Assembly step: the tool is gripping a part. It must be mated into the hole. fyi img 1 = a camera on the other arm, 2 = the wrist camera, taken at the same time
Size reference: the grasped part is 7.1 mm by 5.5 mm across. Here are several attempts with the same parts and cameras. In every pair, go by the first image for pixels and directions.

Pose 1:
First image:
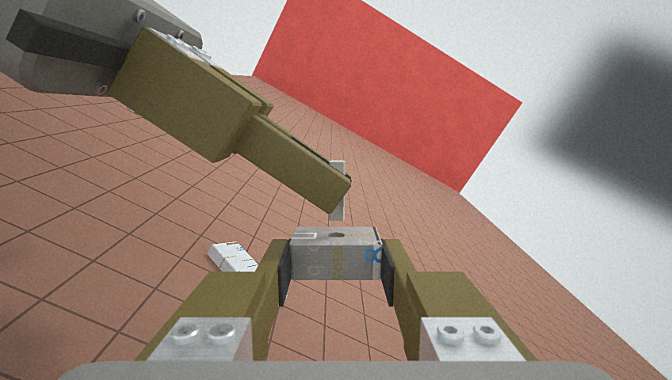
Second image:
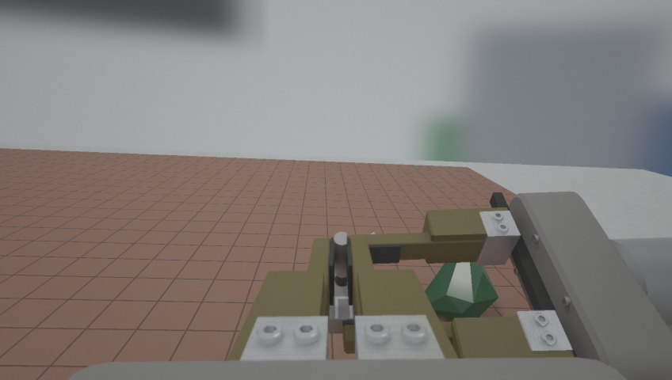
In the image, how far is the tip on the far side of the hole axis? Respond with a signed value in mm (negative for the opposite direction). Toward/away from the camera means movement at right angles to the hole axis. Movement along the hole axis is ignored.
0.0
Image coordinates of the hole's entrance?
(336, 235)
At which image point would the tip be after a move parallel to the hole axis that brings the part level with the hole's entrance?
(336, 235)

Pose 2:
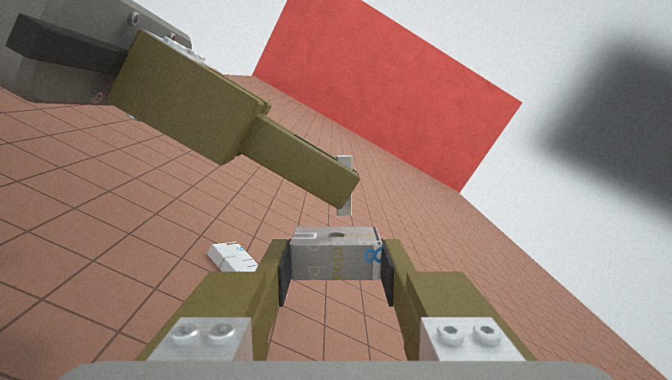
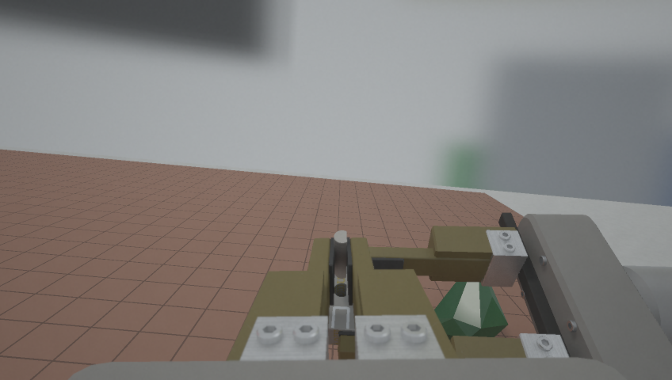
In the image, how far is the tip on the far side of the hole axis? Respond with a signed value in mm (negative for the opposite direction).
0.1
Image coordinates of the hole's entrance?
(336, 235)
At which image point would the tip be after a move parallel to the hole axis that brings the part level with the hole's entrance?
(343, 235)
